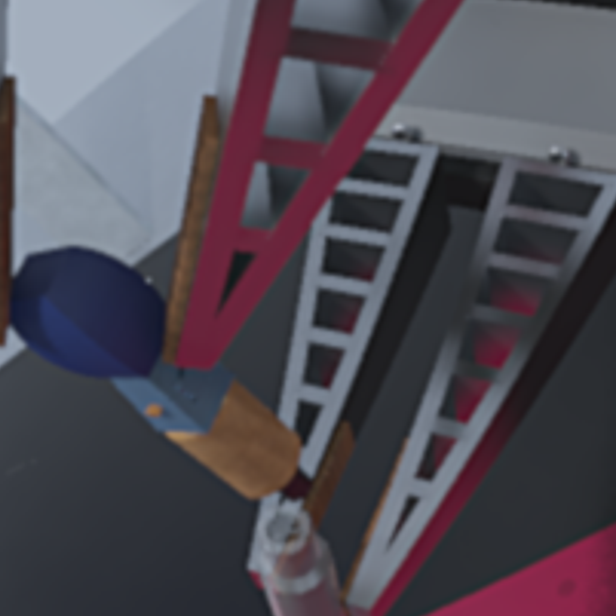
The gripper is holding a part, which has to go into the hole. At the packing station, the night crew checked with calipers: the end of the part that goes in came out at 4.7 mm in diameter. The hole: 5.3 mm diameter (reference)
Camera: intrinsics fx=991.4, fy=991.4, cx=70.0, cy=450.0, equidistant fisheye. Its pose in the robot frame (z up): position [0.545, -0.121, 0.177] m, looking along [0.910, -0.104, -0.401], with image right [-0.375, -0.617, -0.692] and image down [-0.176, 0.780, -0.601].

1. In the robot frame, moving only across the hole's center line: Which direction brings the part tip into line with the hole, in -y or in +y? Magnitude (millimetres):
2.5 mm +y
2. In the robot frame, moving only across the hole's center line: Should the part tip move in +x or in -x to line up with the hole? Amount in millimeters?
2.0 mm +x
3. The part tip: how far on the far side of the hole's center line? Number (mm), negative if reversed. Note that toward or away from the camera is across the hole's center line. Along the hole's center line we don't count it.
-0.4
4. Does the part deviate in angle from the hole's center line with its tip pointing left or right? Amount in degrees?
25° right
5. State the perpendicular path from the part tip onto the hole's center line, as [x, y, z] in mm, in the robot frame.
[2.0, 2.5, 1.5]
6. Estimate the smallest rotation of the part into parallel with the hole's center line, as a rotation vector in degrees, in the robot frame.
[16, -20, 4]
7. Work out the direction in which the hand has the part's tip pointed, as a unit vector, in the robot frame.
[0.11, -0.10, -0.99]
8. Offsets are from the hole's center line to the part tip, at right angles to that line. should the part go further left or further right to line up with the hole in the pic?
further left
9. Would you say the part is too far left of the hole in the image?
No
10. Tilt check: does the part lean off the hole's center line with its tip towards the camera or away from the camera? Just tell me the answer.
Towards
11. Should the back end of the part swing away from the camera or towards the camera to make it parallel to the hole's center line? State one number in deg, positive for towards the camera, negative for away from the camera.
7
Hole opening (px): (284, 527)
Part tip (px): (298, 487)
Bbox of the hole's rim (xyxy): [266, 512, 302, 543]
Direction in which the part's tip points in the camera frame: [0.71, 0.49, 0.51]
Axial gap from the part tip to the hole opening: 9.2 mm
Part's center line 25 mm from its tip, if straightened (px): (265, 370)
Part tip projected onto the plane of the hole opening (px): (308, 523)
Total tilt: 26°
